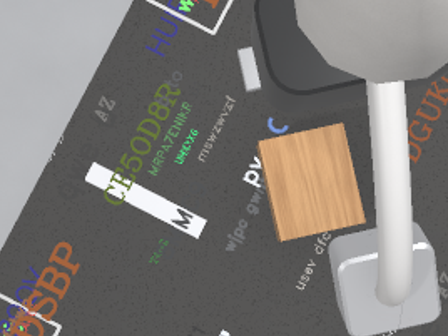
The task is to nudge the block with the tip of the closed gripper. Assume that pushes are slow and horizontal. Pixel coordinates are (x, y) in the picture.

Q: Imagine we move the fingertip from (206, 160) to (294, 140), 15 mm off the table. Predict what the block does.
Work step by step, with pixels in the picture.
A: In the picture, it goes mostly right.
The center of mass is at (309, 183).
The push's line passes above the center of mass.
Pushing right, above the center of mass, turns it clockwise.
Answer: It slides, and turns clockwise by about 35° (seen from above).
